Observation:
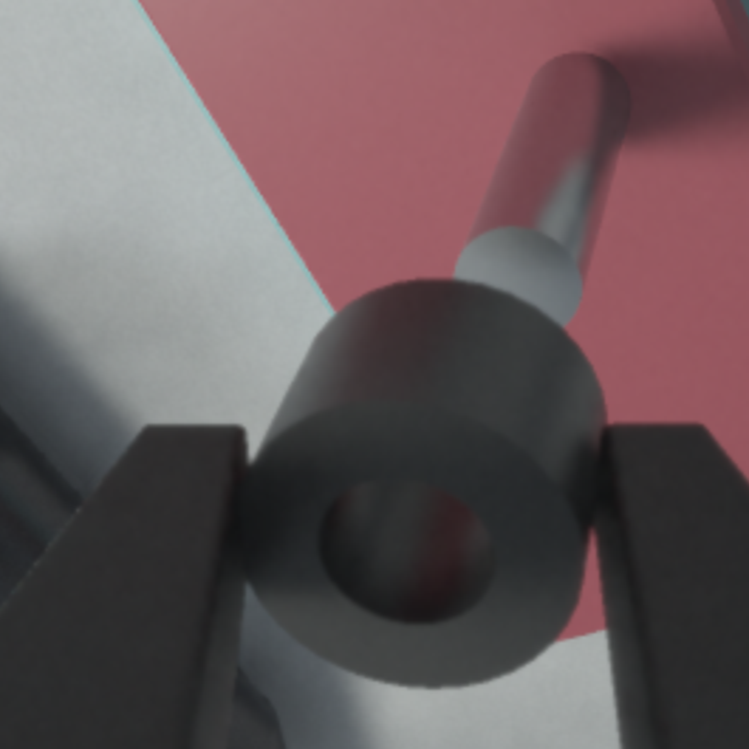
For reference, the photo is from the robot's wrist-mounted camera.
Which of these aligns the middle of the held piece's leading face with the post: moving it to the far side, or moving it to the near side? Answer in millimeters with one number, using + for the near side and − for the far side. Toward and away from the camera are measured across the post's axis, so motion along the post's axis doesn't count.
-1
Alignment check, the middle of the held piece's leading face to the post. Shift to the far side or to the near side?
far side
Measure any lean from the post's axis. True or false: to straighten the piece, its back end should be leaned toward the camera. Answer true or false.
false
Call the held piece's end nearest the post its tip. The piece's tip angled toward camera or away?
away
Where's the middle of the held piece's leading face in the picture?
[450, 418]
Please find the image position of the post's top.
[517, 285]
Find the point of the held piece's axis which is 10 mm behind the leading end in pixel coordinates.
[422, 502]
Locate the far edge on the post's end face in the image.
[499, 337]
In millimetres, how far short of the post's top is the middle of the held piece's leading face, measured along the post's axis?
20 mm
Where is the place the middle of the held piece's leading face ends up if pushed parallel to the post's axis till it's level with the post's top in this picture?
[502, 270]
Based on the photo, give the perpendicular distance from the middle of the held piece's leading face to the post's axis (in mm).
2
